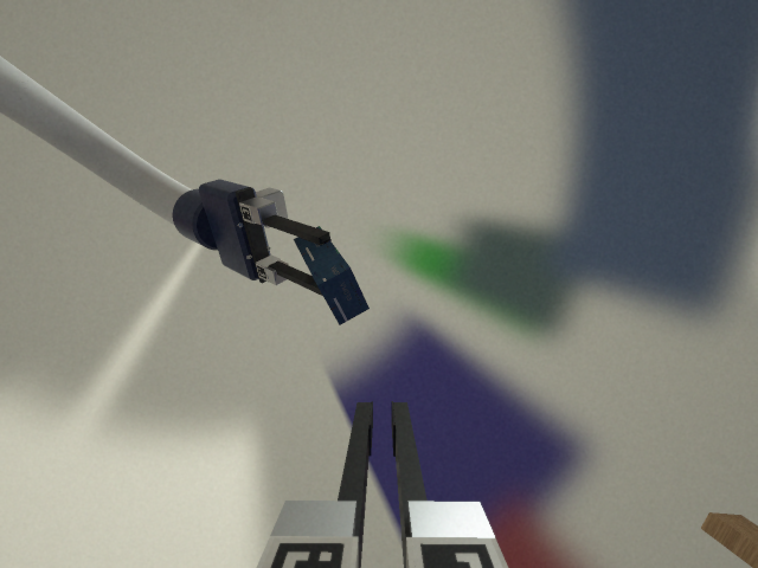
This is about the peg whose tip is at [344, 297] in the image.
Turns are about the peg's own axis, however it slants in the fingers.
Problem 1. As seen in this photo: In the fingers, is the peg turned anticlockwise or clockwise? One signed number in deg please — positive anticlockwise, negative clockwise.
+16.2

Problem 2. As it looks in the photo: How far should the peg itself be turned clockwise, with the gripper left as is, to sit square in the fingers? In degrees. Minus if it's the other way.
+16.2

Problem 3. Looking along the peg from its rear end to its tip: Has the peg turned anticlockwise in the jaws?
No

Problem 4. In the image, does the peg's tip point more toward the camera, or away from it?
Toward
